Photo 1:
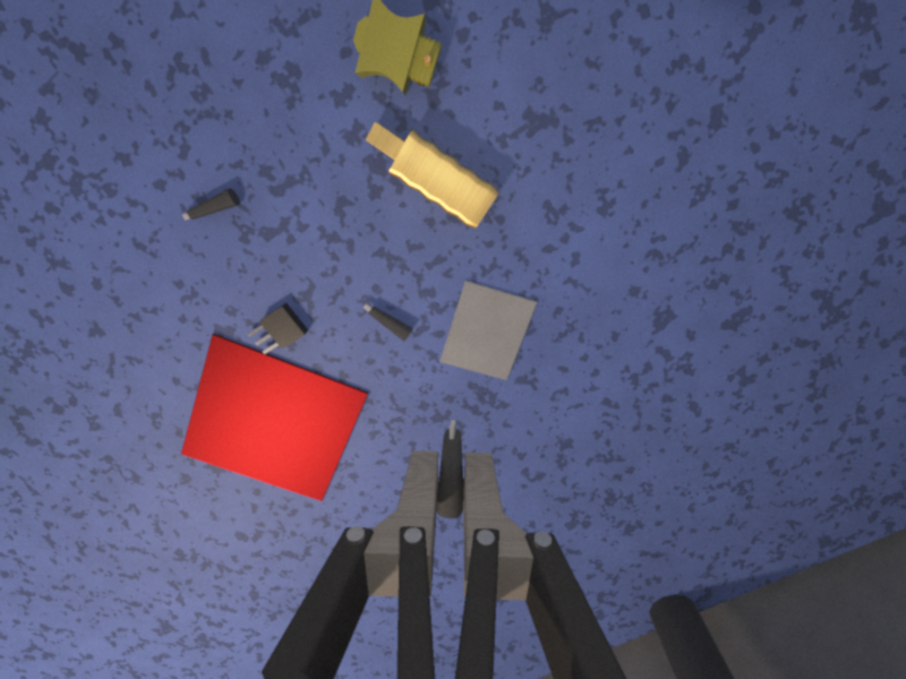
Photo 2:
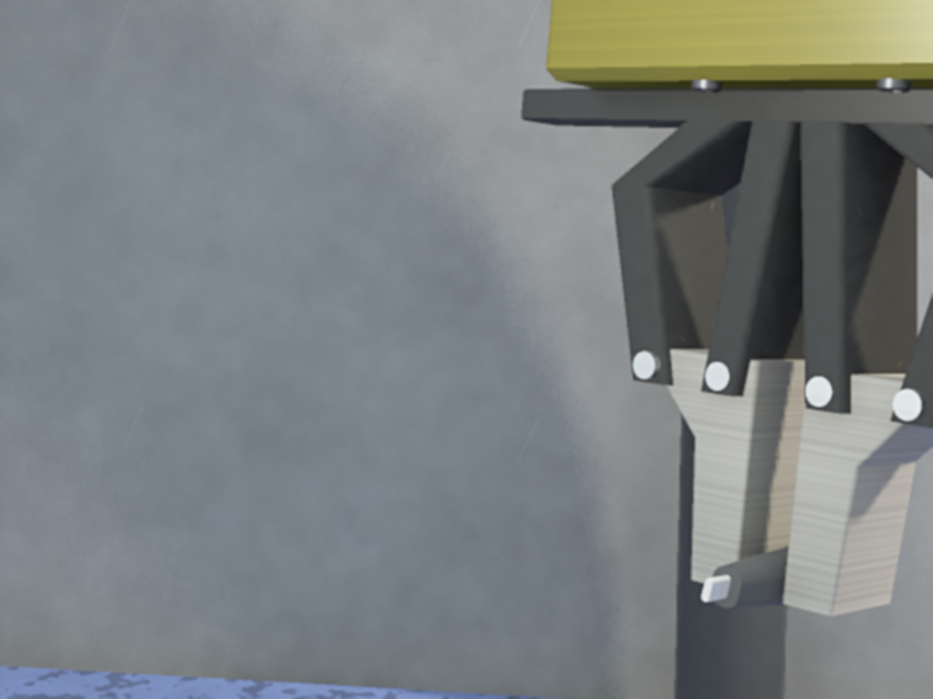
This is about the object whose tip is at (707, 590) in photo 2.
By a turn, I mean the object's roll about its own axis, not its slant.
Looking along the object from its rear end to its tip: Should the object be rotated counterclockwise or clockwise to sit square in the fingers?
clockwise
